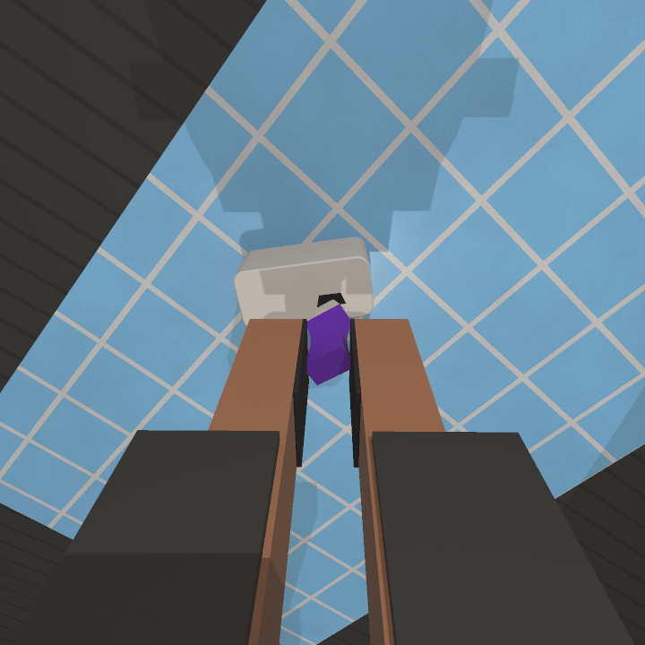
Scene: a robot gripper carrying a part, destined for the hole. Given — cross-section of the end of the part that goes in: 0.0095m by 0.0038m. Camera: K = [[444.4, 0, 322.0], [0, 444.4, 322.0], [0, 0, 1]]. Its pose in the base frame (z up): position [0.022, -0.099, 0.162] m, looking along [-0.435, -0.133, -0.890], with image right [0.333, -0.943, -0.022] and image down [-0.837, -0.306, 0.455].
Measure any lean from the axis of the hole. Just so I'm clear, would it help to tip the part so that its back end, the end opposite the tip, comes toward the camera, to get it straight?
Yes

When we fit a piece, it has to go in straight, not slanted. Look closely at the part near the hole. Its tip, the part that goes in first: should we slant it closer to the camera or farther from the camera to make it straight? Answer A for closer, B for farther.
B

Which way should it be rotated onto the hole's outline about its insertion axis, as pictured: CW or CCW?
CW

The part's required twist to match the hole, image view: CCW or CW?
CW

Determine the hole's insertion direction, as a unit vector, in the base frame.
[0.00, 0.00, -1.00]

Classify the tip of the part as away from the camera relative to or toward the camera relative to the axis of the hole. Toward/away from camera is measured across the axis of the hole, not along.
toward

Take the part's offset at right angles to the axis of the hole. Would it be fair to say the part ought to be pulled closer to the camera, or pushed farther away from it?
pushed

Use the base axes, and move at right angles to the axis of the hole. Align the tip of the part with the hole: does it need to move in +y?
no

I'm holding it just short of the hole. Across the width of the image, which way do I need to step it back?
To the right.

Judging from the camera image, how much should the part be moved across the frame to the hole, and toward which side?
0.7 mm toward the right

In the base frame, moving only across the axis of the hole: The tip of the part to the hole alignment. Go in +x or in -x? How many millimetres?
2.4 mm -x

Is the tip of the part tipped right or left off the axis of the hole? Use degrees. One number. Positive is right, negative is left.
-1

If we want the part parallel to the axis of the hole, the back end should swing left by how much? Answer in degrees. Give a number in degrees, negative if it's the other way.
1

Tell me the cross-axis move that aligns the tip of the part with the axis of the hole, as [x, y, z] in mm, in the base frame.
[-2.4, -1.5, 0.0]
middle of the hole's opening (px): [330, 299]
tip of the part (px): [328, 305]
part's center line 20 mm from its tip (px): [328, 341]
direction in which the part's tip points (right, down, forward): [0.01, -0.53, 0.85]
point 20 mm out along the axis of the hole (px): [330, 326]
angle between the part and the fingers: 5°
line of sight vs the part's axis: 30°
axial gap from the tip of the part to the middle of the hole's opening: 10.6 mm
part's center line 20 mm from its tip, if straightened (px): [327, 335]
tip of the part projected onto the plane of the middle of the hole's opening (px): [328, 292]
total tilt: 5°
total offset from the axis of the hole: 2.8 mm
